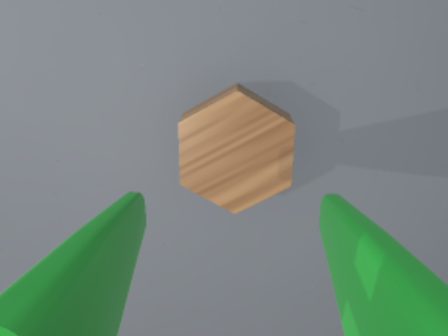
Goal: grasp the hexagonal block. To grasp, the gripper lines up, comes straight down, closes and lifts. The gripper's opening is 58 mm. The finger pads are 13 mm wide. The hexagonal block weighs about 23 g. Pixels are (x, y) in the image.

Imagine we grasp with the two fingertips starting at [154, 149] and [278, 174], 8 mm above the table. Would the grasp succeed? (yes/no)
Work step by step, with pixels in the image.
Way in: a finger hits the hexagonal block at [290, 185].
Answer: no
